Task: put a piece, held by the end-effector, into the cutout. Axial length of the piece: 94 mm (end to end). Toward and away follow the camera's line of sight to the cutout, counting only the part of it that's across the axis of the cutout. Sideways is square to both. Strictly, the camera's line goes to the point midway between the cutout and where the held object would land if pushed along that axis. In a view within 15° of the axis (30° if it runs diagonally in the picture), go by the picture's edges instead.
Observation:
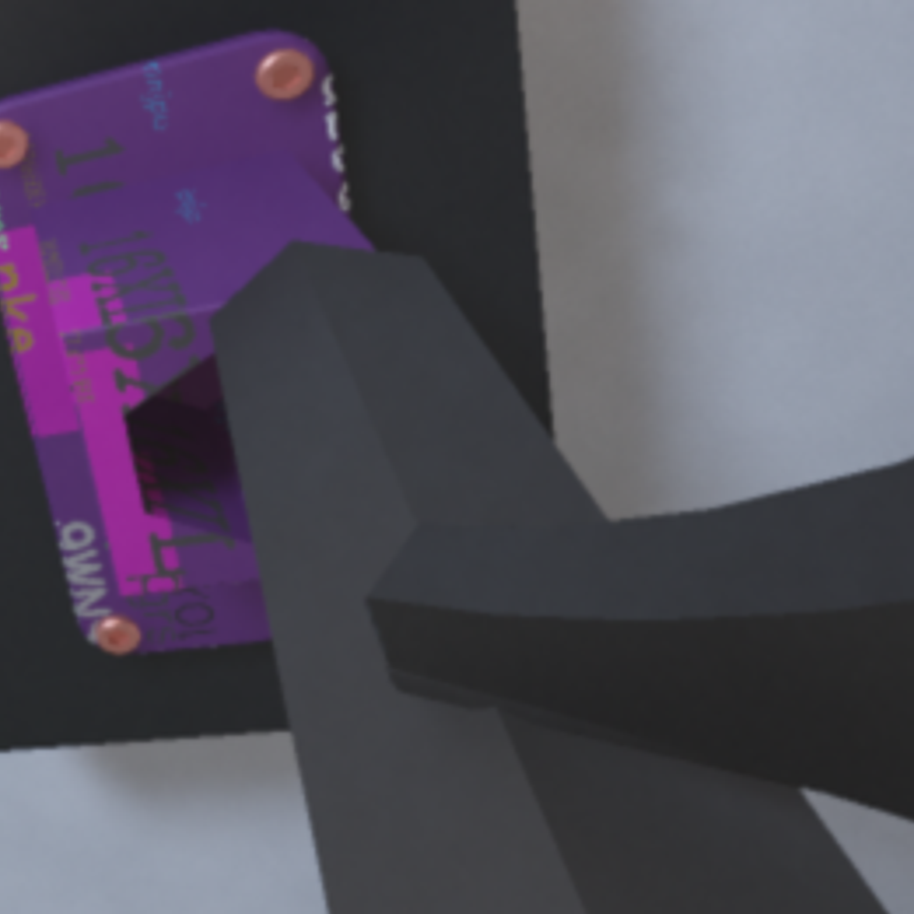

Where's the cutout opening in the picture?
(244, 448)

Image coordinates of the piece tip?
(328, 334)

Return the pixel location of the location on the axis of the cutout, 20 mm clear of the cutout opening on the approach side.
(289, 549)

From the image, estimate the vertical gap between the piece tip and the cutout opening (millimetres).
1 mm

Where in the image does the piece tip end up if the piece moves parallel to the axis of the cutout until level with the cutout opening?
(324, 328)

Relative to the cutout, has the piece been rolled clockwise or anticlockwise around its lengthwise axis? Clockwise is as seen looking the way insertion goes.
Anticlockwise

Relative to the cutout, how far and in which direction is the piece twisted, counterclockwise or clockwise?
It's twisted 9° counterclockwise.

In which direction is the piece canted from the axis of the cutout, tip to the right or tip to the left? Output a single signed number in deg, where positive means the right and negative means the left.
4

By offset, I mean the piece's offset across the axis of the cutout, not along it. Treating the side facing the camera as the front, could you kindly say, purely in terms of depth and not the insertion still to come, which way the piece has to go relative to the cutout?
Toward the back

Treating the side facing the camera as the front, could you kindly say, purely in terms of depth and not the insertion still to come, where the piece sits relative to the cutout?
In front of it

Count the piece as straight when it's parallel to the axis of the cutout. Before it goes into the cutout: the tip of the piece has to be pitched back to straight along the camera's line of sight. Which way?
Toward the lens

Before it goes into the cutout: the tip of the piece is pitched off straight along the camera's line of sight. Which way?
Away from the lens
